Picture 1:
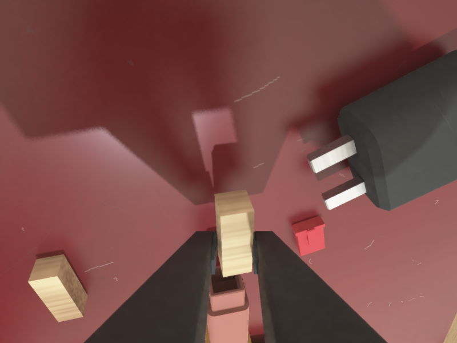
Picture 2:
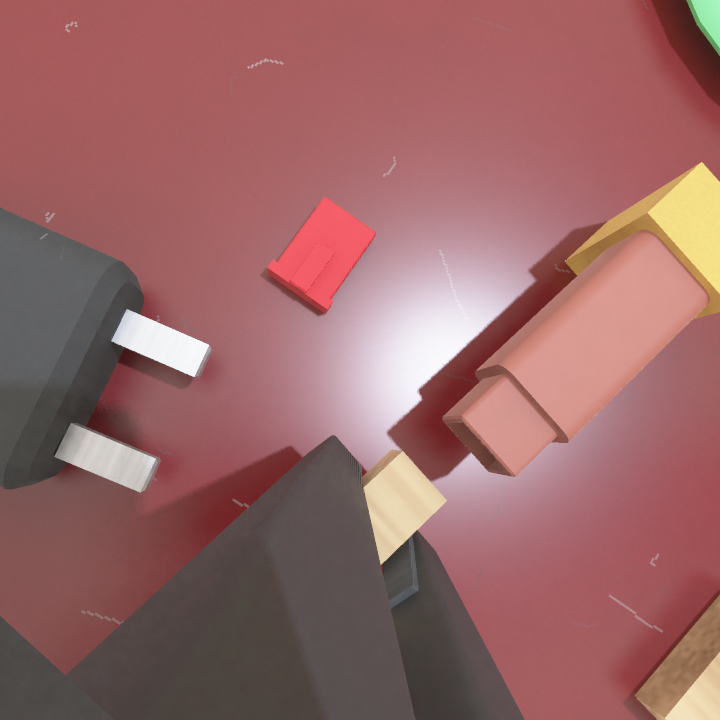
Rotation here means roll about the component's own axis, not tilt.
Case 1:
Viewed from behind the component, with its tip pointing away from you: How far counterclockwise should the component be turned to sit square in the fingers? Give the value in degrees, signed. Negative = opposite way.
-12.2
